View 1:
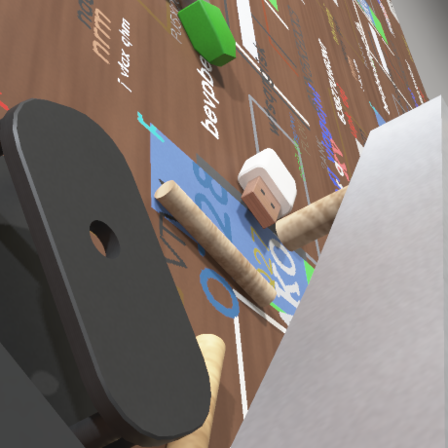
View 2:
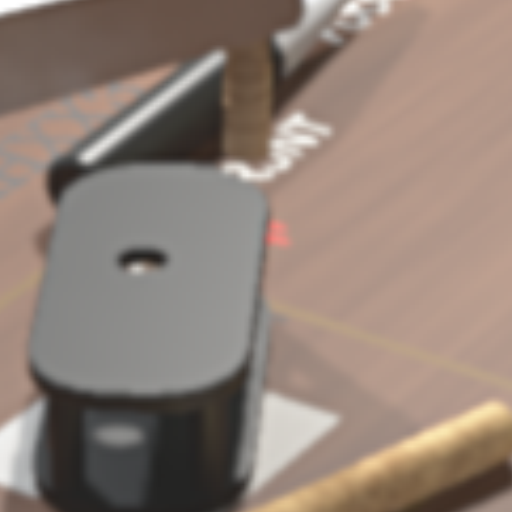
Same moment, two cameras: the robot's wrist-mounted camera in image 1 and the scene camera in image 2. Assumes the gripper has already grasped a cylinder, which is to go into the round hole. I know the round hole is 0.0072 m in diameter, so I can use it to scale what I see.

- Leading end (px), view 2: (250, 151)
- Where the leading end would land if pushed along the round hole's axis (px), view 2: (252, 299)
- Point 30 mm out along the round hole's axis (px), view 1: (257, 153)
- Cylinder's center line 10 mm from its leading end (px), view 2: (247, 85)
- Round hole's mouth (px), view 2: (142, 259)
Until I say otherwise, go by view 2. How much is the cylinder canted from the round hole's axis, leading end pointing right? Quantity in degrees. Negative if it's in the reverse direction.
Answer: 1.1
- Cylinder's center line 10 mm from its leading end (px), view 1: (334, 211)
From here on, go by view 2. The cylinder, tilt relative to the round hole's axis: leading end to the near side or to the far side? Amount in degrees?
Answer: Far side, 1.9 degrees
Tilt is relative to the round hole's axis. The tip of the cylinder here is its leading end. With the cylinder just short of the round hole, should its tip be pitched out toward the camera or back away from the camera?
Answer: Out toward the camera
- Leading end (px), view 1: (285, 236)
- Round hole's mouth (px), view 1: (105, 239)
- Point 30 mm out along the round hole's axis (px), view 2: (136, 65)
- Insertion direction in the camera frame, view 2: [-0.04, 0.87, 0.49]
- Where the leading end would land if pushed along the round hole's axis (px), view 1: (178, 293)
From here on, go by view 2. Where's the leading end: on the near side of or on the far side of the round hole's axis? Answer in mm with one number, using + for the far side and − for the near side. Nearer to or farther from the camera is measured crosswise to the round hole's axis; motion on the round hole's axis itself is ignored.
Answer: -11.3
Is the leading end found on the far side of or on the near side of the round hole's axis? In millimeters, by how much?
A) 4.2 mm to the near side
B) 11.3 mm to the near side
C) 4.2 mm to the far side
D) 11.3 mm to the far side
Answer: B
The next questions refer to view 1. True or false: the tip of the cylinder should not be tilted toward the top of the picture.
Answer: True
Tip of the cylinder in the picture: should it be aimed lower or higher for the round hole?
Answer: lower
